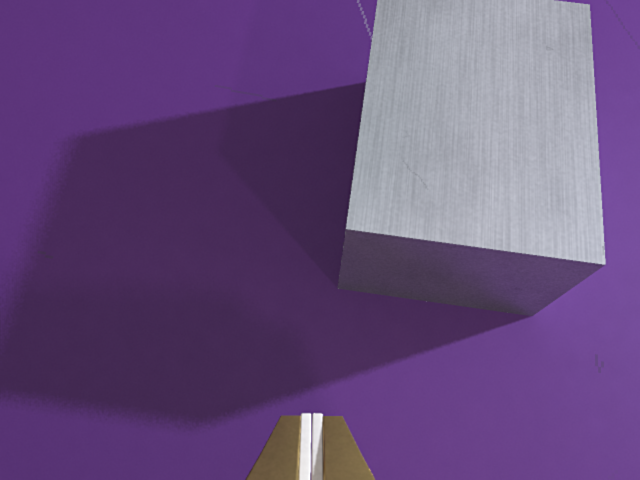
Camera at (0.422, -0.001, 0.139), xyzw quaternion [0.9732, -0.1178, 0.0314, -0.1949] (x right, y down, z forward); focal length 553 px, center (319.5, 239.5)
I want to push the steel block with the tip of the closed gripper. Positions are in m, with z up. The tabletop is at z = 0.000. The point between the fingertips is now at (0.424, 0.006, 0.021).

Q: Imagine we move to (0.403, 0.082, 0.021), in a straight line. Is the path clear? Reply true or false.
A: true

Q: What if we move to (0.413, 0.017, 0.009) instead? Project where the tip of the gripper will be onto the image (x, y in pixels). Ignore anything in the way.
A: (252, 397)

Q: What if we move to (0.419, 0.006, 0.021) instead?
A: (289, 439)
